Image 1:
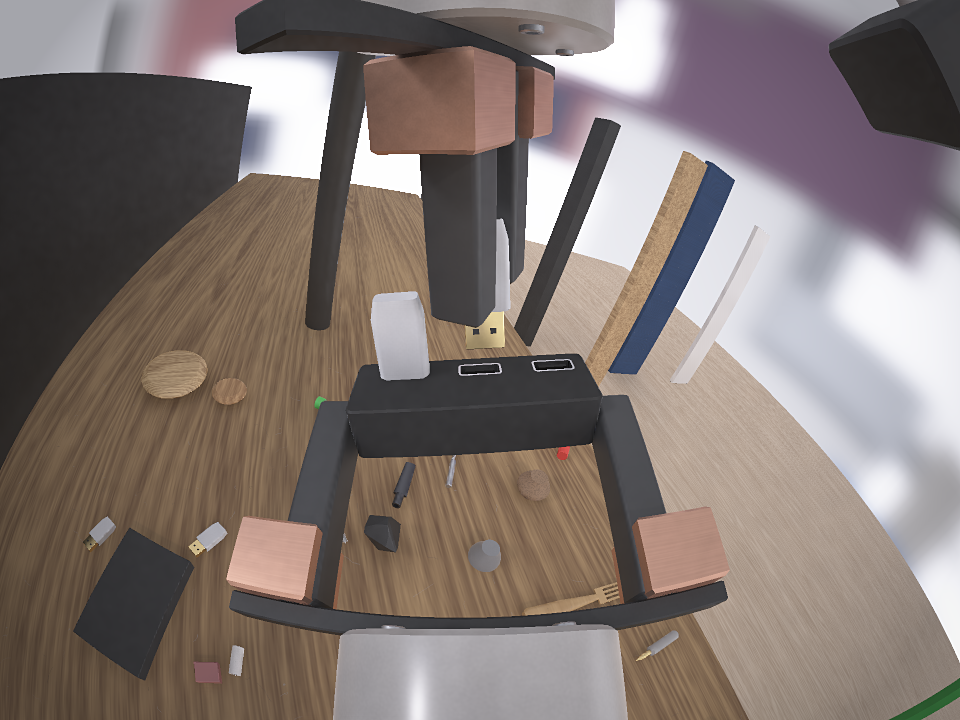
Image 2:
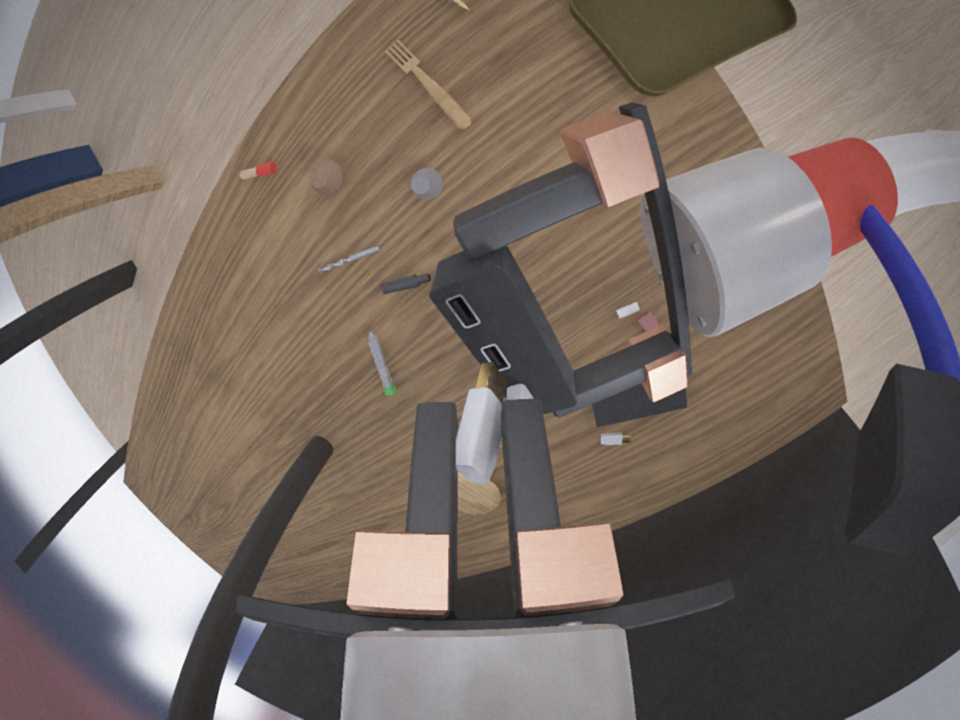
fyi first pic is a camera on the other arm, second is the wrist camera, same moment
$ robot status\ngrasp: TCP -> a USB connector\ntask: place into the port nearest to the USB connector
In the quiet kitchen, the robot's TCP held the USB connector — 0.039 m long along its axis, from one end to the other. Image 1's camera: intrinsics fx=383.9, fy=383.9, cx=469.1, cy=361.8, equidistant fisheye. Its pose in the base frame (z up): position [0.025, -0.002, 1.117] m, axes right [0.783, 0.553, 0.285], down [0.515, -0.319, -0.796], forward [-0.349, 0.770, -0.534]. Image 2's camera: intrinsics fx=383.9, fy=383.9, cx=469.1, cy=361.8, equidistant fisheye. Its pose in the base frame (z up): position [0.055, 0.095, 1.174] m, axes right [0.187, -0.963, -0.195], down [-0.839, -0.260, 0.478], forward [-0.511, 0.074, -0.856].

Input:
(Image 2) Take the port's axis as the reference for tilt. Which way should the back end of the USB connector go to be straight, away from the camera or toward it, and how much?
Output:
Toward the camera, 5 degrees.
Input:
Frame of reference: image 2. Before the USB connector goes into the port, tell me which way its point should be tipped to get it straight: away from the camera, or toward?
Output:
Away
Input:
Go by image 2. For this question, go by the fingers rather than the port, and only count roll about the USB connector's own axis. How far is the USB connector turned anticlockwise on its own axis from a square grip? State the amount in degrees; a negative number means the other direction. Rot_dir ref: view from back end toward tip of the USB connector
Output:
27
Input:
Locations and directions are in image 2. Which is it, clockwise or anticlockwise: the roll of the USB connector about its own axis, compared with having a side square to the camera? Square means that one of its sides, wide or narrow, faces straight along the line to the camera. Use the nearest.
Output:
anticlockwise
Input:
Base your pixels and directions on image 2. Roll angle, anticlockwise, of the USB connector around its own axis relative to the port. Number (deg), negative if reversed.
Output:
-1
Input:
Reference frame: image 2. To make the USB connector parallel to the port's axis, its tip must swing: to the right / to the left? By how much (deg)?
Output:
left, 8 degrees
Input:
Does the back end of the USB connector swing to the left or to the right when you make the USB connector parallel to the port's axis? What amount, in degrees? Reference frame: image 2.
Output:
right, 8 degrees
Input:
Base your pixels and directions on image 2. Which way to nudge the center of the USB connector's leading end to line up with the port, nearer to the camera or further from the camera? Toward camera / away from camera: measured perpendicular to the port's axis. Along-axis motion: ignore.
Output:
further
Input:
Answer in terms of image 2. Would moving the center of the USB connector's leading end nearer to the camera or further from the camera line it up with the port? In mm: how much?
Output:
further, 1.9 mm
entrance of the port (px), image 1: (479, 369)
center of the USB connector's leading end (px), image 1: (485, 346)
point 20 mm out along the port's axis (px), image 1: (478, 313)
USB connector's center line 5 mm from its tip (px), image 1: (484, 331)
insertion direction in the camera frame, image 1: [0.03, 0.85, 0.53]
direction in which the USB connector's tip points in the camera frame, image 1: [0.05, 0.92, 0.39]
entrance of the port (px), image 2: (495, 358)
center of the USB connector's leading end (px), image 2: (494, 372)
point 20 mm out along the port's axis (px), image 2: (493, 400)
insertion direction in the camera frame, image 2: [0.09, -0.73, 0.68]
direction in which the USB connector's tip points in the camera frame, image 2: [0.22, -0.77, 0.60]
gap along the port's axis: 9.0 mm
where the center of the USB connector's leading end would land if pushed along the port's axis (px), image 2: (495, 354)
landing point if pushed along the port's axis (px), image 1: (485, 370)
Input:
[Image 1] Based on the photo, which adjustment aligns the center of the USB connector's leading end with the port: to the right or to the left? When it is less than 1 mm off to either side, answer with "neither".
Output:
left
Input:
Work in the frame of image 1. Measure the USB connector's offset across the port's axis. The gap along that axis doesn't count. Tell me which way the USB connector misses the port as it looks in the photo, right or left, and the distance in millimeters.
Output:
Right, 1.7 millimeters
